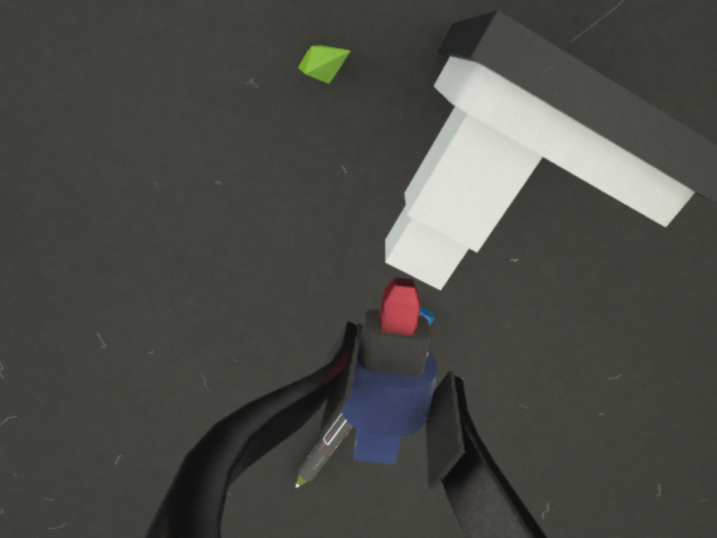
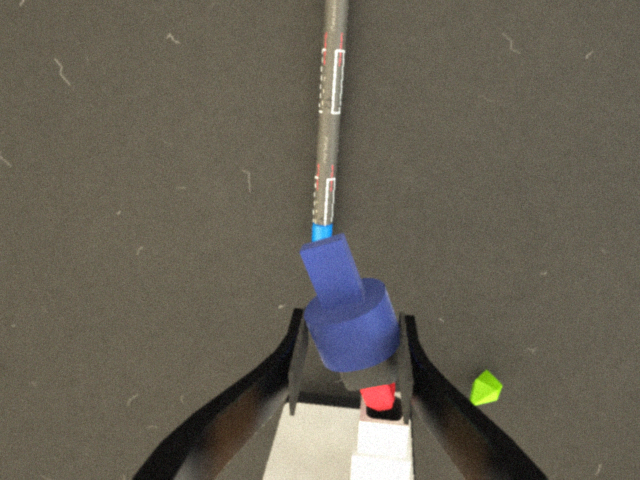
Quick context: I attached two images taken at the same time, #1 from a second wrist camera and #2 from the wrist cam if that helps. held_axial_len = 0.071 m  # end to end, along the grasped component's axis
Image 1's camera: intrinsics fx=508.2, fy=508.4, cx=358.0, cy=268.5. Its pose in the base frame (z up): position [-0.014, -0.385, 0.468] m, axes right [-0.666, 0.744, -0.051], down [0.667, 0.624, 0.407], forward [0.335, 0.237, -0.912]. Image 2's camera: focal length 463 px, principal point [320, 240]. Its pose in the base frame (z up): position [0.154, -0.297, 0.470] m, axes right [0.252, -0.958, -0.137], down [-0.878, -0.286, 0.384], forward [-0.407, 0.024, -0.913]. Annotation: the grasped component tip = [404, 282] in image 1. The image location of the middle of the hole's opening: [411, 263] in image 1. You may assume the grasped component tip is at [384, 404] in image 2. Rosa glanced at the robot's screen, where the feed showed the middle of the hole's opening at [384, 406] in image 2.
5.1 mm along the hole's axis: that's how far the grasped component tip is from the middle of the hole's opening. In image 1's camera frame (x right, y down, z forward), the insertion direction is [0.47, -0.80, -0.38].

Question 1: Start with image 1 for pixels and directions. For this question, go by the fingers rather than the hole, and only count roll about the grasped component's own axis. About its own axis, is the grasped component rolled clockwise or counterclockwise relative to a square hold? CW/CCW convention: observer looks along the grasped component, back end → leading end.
clockwise
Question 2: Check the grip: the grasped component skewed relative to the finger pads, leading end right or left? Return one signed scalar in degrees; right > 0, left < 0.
-21
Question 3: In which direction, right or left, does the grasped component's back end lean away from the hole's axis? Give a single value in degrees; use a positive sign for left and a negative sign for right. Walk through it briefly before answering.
Leading end at [404, 282]
50 mm back along its center line: [382, 410]
If it were straight, that would be at [331, 397]
The difference has a component of 50.7 px right
At about 2.92 px/mm, that's 50.7 / 2.92 = 17.4 mm
Its back end leans asin(17.4 / 50) = 20° that way, so its leading end points left
So: -20
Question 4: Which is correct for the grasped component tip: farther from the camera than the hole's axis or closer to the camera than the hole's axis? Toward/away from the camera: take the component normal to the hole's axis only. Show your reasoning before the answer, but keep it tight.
Image 1: leading end at [404, 282], hole at [411, 263]
Image 2: leading end at [384, 404], hole at [384, 406]
Let g be the gap along the axis, d the offset away from image 1's camera, and s the offset to the right in image 1
s ≈ 1.1 mm
In image 1 it looks 6.1 mm out along the axis: 0.95 g - 0.32 d = 6.1
In image 2 it looks 1.0 mm out along the axis: 0.74 g + 0.64 d - 0.2 s = 1.0
Solving: g = 5.1 mm, d = -4.0 mm
So: closer
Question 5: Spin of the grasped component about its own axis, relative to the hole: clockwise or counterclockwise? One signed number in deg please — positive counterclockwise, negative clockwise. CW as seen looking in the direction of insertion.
-2
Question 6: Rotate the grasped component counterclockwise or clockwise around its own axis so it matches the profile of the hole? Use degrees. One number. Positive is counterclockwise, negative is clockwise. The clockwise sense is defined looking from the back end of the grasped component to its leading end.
2
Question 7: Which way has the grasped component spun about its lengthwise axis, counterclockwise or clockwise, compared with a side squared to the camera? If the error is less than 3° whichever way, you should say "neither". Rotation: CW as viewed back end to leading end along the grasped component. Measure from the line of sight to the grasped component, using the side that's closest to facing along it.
clockwise
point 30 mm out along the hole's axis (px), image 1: [366, 336]
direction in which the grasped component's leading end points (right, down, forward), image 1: [0.11, -0.90, -0.42]
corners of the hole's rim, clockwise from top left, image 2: [368, 394], [400, 397], [400, 420], [367, 416]
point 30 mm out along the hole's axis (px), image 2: [389, 344]
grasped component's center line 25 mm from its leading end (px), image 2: [364, 351]
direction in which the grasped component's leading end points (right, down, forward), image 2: [0.35, 0.89, 0.31]
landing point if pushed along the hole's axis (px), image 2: [383, 414]
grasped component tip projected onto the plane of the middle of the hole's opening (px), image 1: [412, 269]
